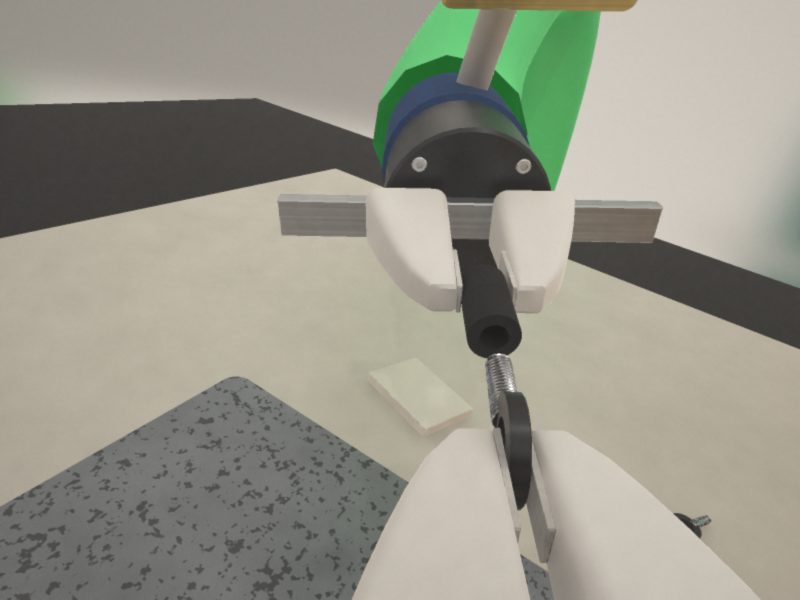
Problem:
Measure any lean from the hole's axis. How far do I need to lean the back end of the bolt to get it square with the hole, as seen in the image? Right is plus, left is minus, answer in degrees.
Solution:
3°

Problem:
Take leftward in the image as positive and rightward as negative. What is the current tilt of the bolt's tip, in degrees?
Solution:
-3°

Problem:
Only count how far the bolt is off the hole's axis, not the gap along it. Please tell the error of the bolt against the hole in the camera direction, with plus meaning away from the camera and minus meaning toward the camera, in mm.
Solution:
+1.5 mm

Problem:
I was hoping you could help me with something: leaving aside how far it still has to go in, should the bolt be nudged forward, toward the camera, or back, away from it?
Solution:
forward
